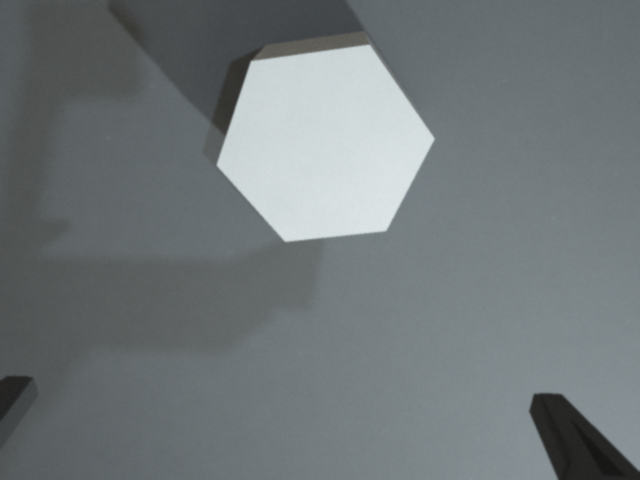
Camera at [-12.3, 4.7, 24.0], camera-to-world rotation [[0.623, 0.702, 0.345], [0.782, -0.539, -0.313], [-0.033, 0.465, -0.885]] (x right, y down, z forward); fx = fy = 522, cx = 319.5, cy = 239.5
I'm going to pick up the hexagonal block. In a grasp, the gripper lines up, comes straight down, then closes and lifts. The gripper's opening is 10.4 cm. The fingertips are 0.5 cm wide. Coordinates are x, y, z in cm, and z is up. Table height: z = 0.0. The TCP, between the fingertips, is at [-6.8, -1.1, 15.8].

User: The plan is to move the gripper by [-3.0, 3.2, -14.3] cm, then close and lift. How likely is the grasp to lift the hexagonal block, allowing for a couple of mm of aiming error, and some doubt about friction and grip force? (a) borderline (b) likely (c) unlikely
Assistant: a

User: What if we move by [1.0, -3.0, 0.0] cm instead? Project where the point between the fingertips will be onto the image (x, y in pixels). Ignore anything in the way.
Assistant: [209, 476]

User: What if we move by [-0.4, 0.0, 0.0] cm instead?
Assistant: [267, 380]

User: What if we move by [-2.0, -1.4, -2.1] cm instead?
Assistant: [190, 305]

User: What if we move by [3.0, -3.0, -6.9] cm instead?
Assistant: [290, 343]

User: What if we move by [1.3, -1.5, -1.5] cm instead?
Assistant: [276, 407]

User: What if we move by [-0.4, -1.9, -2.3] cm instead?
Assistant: [223, 354]

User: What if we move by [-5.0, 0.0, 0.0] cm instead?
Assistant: [98, 224]
